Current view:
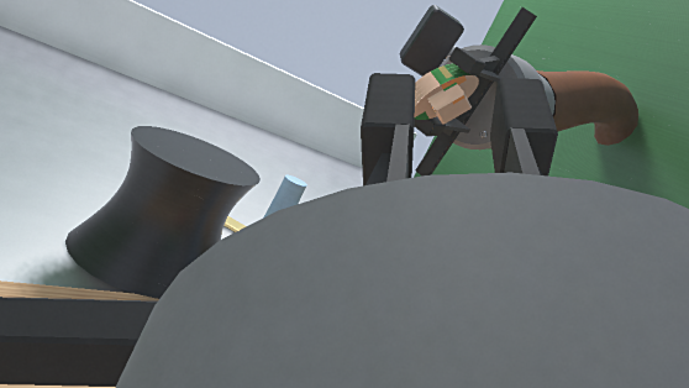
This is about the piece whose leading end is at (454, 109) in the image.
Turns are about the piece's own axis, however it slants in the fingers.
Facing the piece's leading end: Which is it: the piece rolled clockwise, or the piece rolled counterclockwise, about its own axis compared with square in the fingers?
Clockwise
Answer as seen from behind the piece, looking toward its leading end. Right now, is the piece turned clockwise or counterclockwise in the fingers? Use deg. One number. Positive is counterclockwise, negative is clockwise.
30
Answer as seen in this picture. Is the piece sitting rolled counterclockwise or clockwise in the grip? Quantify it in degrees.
Clockwise, 30°
